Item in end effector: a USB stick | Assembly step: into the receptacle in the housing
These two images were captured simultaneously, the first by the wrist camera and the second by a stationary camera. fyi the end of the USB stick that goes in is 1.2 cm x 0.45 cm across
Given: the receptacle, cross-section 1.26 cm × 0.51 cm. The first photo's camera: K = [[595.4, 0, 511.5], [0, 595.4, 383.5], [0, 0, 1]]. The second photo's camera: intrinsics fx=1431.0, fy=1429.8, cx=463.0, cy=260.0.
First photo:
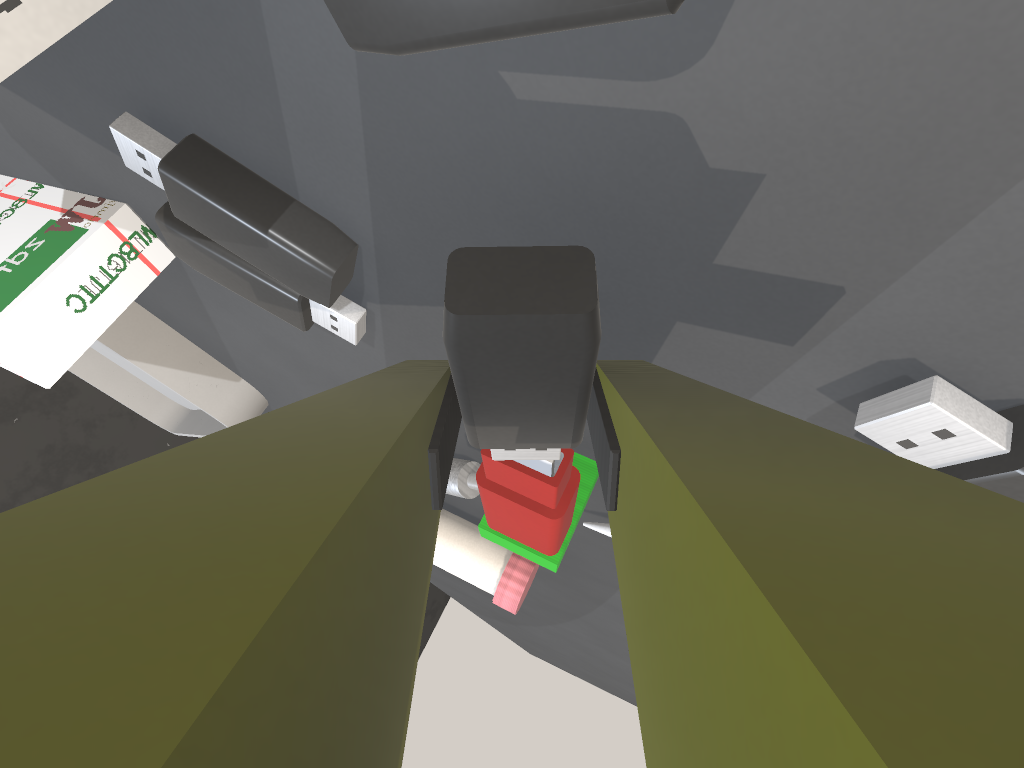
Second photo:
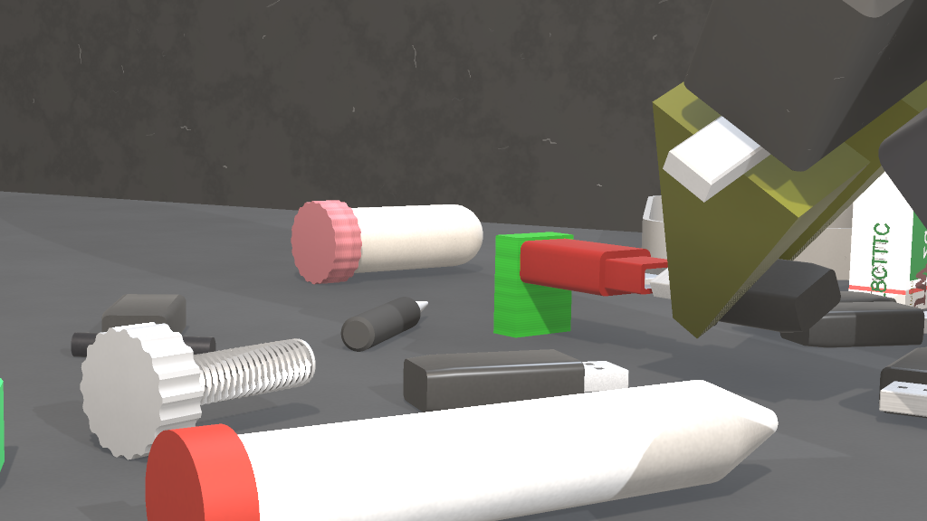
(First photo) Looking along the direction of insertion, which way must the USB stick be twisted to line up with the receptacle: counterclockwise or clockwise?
clockwise
